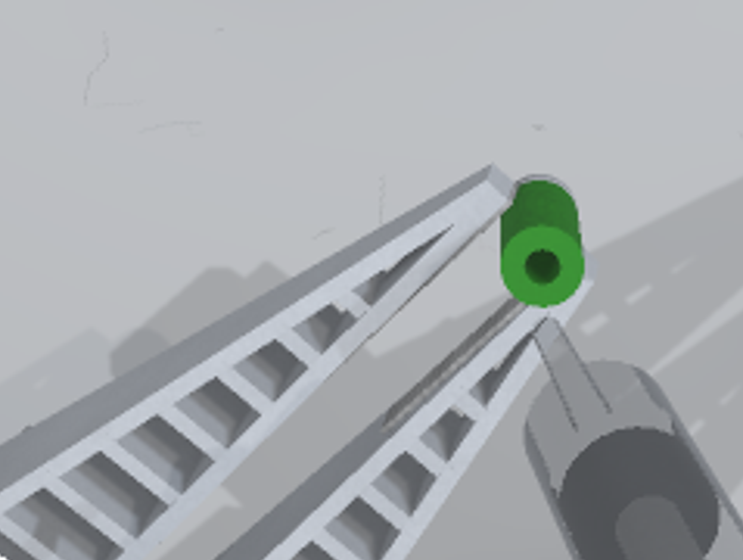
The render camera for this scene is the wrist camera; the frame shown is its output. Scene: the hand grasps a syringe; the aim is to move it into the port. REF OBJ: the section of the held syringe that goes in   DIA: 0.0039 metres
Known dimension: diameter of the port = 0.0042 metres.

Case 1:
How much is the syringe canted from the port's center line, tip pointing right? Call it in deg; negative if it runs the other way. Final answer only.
-10.1

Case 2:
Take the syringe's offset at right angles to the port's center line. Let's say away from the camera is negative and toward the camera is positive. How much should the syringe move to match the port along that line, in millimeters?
-1.2 mm

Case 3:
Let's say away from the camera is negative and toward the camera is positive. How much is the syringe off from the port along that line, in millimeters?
+1.2 mm

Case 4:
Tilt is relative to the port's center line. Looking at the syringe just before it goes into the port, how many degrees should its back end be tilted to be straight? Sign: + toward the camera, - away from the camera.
+5.0°

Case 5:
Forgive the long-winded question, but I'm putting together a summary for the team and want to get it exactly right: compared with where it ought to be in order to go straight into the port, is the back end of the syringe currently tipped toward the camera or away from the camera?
Away

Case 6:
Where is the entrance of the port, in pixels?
(542, 267)

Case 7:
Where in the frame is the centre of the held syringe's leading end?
(546, 330)

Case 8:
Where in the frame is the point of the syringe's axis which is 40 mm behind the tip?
(640, 509)

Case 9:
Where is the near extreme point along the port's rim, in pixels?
(541, 249)

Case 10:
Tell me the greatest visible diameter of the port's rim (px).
36 px

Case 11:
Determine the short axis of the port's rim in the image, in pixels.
35 px

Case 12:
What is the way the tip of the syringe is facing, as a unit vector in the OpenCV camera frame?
[-0.26, -0.44, 0.86]

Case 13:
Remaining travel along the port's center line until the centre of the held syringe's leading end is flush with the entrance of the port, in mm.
27.2 mm

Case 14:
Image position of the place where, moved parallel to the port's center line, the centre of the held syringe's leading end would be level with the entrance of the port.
(542, 257)
